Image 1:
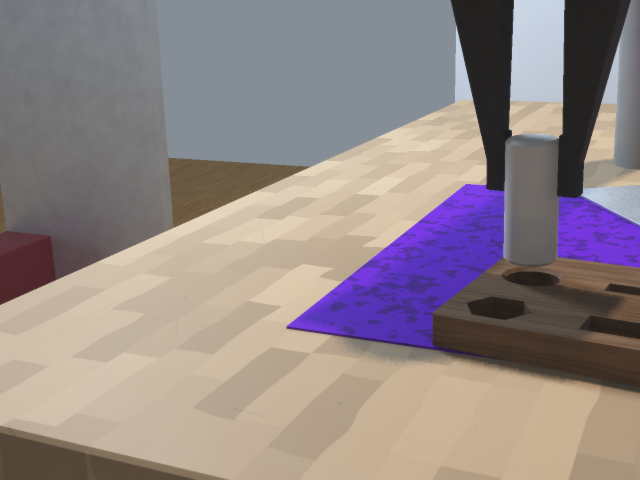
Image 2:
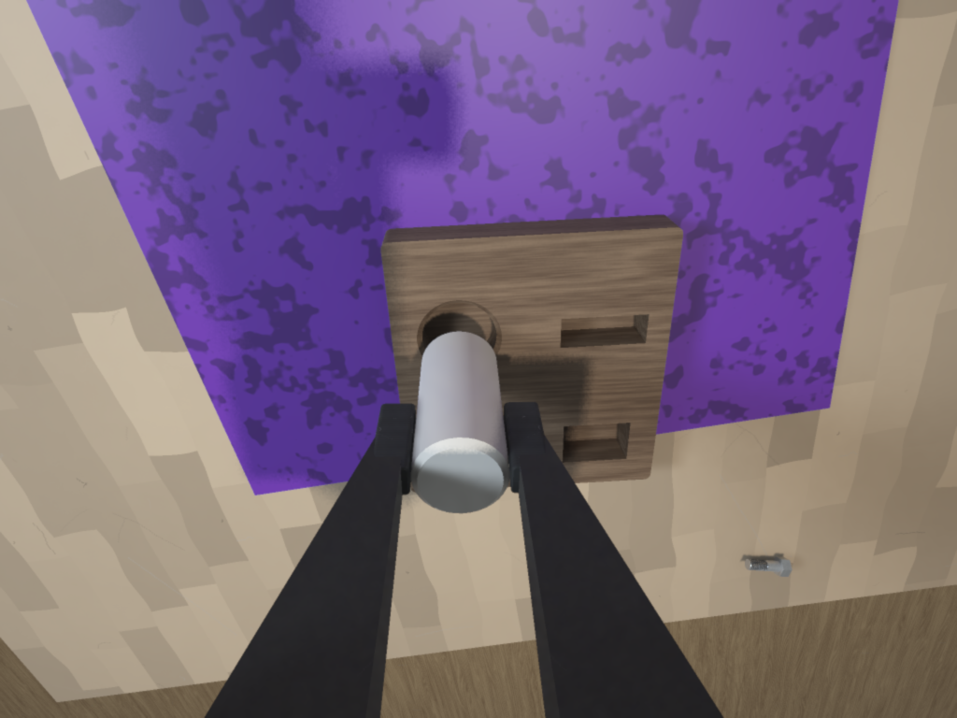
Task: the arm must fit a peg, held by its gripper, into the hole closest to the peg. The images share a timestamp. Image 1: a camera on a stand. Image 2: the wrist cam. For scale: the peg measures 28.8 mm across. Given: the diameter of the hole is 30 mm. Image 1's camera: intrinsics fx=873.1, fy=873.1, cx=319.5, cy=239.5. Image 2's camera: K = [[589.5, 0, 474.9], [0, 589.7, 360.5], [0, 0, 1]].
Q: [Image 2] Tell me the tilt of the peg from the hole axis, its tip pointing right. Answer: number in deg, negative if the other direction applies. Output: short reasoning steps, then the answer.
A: Tip at (459, 362)
50 mm back along its center line: (460, 442)
If it were straight, that would be at (461, 441)
The difference has a component of 1.8 px left
At about 3.19 px/mm, that's 1.8 / 3.19 = 0.6 mm
Its tail end leans asin(0.6 / 50) = 1° that way, so its tip points right
Answer: +1
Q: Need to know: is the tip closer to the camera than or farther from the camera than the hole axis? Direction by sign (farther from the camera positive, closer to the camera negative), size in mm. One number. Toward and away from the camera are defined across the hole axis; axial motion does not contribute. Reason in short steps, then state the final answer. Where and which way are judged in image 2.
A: Image 2: tip at (459, 362), hole at (459, 339)
Image 1: tip at (530, 260), hole at (532, 276)
Let g be the gap along the axis, d the offset away from image 2's camera, and s the offset to the right in image 2
s ≈ -0.4 mm
In image 2 it looks 8.8 mm out along the axis: 0.46 g + 0.89 d = 8.8
In image 1 it looks 8.9 mm out along the axis: 0.95 g - 0.3 d - 0.1 s = 8.9
Solving: g = 10.7 mm, d = 4.4 mm
Answer: +4.4
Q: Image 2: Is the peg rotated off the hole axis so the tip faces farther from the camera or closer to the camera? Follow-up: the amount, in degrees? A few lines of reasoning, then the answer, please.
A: If it were straight, the peg would be seen about 30° from end-on
It's seen about 30° from end-on
Its tail end leans 30 - 30 = 0°
Answer: 0°
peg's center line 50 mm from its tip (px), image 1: (532, 171)
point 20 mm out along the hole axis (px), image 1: (534, 241)
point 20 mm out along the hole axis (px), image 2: (460, 364)
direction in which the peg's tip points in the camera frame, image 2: [-0.03, -0.50, 0.86]
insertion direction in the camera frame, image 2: [-0.04, -0.49, 0.87]
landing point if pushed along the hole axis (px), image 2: (458, 349)
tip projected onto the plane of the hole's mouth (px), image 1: (529, 278)
